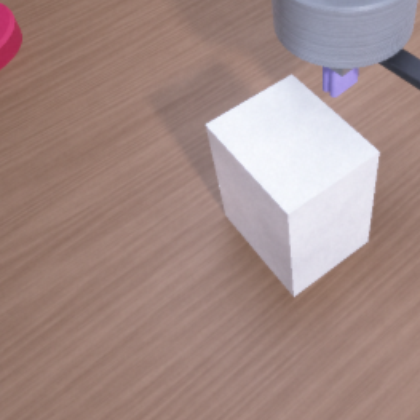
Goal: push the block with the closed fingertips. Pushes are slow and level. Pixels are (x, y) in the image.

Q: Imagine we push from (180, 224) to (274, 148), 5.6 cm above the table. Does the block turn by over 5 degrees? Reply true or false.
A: true
